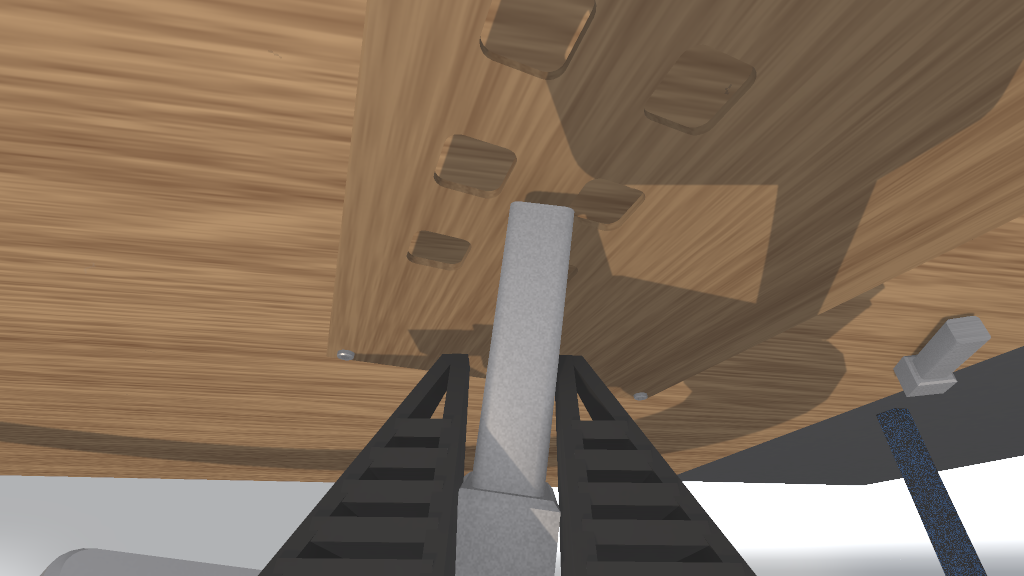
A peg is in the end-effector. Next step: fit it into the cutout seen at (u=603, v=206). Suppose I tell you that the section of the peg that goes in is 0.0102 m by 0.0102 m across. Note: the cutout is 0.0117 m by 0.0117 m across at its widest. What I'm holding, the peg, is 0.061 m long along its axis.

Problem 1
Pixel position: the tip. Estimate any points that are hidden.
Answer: (541, 216)
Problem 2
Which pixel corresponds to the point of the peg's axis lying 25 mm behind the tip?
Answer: (522, 367)
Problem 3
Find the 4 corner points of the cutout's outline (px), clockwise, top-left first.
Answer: (592, 175), (651, 193), (614, 233), (559, 218)
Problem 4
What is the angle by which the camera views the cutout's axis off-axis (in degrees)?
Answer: 49
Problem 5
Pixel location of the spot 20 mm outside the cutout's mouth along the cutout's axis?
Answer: (618, 304)
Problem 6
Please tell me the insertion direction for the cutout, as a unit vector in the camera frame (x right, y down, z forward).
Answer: [0.00, -0.85, 0.53]
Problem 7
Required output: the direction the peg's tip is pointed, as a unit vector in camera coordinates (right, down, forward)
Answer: [0.13, -0.97, 0.23]
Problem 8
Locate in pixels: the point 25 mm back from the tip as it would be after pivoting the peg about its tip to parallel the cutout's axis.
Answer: (547, 356)
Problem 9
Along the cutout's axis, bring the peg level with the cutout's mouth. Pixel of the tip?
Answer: (540, 194)
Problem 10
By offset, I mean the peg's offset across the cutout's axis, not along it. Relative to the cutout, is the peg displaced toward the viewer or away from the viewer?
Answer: Toward the viewer
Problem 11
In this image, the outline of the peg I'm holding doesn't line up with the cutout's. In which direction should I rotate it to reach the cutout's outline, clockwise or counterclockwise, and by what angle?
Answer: Clockwise, 21°.
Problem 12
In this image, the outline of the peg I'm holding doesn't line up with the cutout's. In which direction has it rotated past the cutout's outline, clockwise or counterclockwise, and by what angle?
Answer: Counterclockwise, 21°.
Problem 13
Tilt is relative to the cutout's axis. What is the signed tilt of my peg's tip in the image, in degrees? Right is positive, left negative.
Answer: 11°
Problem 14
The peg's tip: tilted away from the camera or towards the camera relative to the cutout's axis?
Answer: Towards
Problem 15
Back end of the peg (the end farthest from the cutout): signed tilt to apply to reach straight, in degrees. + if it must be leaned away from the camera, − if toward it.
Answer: -17°
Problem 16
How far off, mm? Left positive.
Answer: 10.8 mm
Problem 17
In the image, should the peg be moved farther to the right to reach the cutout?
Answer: Yes
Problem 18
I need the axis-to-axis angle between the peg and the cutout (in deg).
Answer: 20
